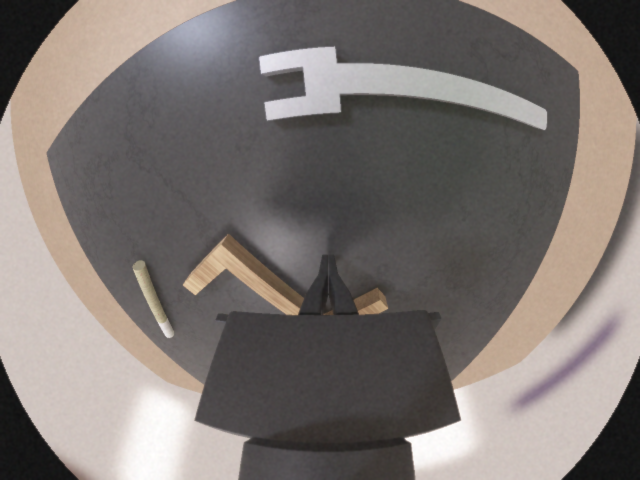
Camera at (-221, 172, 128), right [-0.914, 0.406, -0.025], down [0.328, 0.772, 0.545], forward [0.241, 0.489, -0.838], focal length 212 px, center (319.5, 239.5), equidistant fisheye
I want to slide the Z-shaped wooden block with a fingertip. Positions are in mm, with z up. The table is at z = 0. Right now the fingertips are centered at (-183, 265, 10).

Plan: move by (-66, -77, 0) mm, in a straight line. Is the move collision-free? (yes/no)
yes

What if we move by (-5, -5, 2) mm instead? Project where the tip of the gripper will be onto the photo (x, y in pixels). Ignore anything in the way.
(332, 261)

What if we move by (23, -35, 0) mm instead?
(276, 239)
